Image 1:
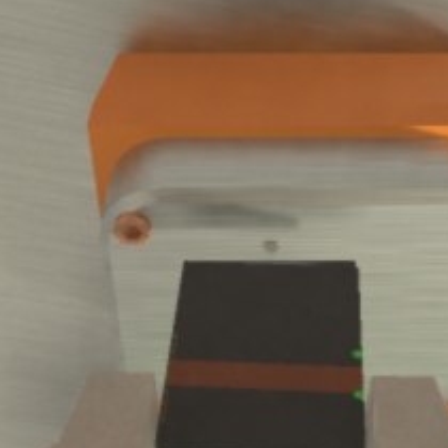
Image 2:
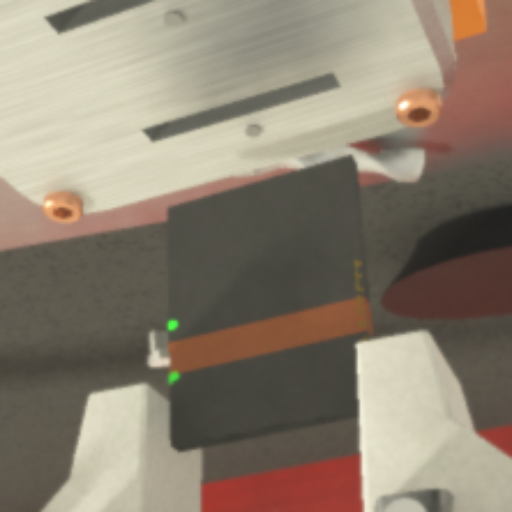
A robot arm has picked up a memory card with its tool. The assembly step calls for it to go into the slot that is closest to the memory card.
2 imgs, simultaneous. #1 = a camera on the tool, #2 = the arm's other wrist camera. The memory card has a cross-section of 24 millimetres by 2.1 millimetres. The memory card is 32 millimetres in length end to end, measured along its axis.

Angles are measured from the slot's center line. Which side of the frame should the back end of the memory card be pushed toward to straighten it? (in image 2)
Left

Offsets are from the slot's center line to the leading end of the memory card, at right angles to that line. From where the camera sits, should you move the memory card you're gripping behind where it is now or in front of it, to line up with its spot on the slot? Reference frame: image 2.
In front

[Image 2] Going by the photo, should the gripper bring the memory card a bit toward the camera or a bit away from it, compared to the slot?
A bit toward the camera, 5.4 mm.

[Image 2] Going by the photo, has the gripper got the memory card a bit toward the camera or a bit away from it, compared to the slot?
A bit away from the camera, 5.4 mm.

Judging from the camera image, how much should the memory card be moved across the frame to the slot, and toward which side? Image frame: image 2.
2.5 mm toward the left

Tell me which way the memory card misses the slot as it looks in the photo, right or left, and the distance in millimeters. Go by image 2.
Right, 2.5 millimeters

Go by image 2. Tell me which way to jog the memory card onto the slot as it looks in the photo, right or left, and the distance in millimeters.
Left, 2.5 millimeters
